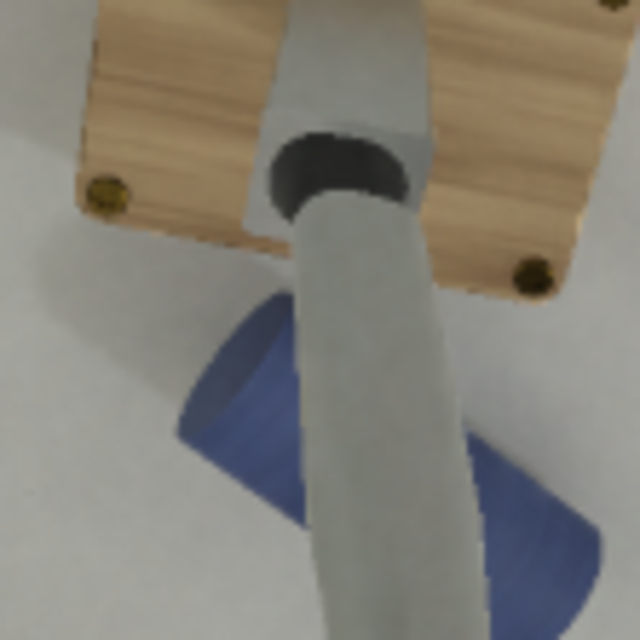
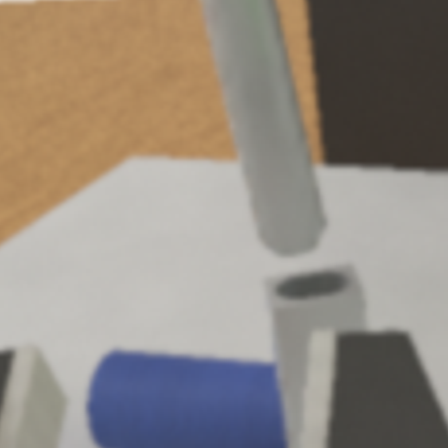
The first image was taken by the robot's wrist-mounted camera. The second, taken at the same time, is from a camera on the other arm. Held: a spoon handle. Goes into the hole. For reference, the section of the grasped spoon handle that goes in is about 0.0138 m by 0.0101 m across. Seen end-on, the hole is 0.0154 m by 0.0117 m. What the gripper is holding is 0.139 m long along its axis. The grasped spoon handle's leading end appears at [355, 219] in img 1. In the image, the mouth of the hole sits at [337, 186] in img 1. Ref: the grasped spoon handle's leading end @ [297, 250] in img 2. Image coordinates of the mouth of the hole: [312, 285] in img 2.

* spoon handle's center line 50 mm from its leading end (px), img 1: [395, 528]
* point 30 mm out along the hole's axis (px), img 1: [327, 308]
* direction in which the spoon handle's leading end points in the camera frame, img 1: [-0.07, -0.52, 0.85]
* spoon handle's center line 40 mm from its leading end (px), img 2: [250, 55]
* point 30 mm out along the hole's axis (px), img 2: [295, 143]
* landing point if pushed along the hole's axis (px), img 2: [302, 287]
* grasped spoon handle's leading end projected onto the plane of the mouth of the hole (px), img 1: [357, 190]

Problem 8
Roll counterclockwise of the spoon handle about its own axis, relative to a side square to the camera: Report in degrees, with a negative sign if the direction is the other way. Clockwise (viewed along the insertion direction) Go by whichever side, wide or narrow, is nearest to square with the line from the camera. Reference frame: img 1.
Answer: -26

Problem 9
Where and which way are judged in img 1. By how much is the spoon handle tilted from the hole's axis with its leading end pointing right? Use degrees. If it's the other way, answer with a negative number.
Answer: -5

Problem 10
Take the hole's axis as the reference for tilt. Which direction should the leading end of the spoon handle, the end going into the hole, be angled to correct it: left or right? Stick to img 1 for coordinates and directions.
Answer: right

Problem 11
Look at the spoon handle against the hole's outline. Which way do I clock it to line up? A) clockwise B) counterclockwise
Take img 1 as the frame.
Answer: B

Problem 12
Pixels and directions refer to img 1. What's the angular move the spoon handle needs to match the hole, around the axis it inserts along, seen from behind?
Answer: 8 degrees counterclockwise

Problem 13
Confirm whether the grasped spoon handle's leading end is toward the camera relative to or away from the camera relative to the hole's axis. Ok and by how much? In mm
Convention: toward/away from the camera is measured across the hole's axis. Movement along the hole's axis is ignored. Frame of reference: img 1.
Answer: 0 mm

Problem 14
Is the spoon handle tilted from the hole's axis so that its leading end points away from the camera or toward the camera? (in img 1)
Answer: toward

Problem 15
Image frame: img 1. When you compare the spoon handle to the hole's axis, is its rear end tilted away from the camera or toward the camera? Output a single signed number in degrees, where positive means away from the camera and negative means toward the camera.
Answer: 5

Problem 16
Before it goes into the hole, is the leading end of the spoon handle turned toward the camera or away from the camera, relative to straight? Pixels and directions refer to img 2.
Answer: toward
